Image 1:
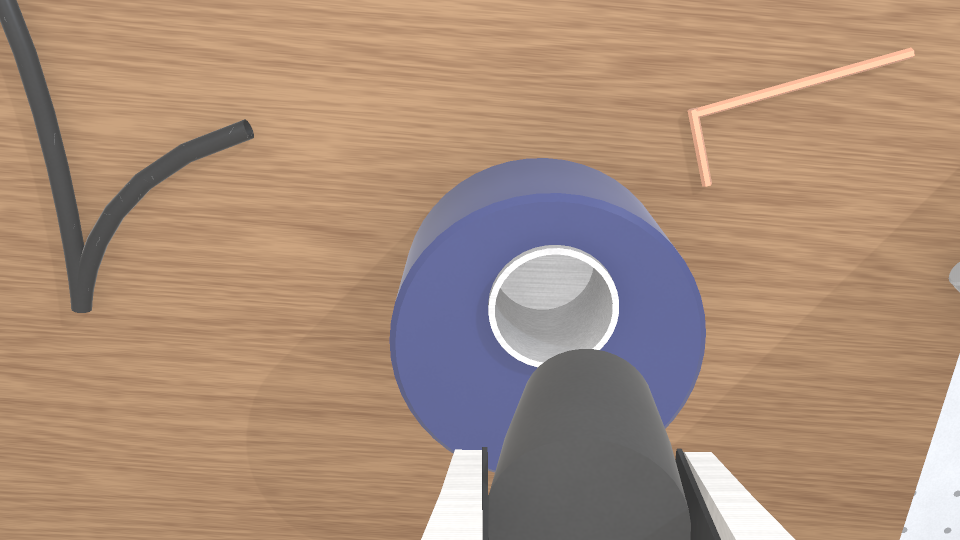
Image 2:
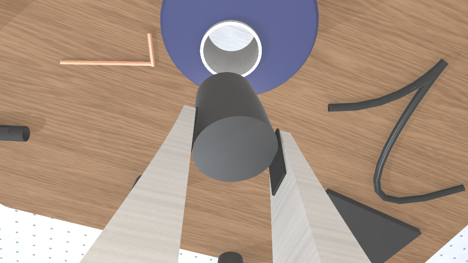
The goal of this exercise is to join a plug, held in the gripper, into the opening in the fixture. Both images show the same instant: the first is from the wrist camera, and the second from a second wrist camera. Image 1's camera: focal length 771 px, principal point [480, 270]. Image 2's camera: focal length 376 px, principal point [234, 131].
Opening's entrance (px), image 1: [553, 310]
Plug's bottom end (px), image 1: [586, 407]
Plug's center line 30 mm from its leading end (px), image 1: [586, 493]
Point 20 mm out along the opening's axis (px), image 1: [560, 341]
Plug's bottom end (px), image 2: [225, 98]
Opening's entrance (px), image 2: [230, 52]
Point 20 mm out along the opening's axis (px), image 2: [230, 66]
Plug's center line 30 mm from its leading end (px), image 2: [232, 137]
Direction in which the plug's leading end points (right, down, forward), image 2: [-0.12, -0.61, 0.78]
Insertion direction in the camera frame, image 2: [0.00, -0.58, 0.81]
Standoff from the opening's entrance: 54.0 mm
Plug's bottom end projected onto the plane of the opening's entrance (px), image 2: [226, 51]
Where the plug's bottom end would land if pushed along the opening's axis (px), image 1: [562, 308]
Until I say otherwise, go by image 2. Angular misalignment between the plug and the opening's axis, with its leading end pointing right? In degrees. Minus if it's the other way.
-7
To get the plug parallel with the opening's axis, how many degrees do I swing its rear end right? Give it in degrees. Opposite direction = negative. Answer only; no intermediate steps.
-7
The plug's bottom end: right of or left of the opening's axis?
Left
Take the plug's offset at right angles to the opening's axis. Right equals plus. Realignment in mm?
2.4 mm
